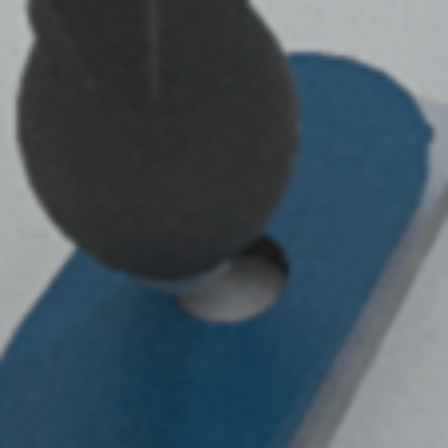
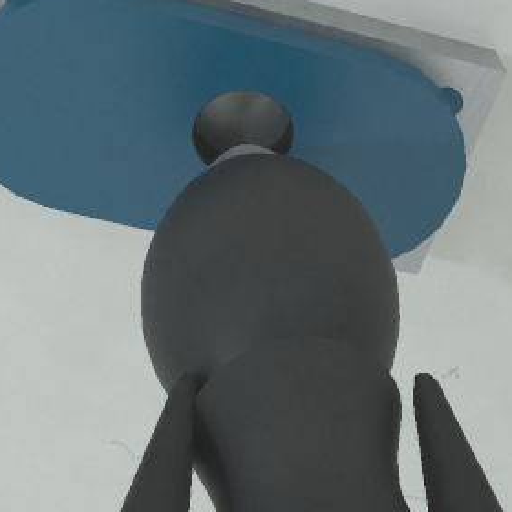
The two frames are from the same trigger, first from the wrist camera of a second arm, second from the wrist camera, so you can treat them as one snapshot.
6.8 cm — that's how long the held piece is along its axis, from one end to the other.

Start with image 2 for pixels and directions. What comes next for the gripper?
Tilt the held piece's tail end 5 degrees left and 2 degrees to the far side, pivoting on its tip. Move the held piece 6 mm to the near side. Then guide it straight in.

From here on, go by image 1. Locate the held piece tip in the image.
(182, 258)

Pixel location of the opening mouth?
(229, 272)

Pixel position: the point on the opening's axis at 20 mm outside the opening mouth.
(212, 161)

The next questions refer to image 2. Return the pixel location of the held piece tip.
(245, 176)

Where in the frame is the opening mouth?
(243, 134)

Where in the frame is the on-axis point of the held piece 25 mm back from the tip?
(267, 289)

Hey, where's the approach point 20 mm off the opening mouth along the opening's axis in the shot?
(246, 220)

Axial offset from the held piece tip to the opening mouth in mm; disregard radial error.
2 mm

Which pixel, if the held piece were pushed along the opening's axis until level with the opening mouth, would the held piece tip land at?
(245, 166)

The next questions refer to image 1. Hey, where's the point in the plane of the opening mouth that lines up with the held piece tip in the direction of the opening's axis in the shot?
(185, 271)
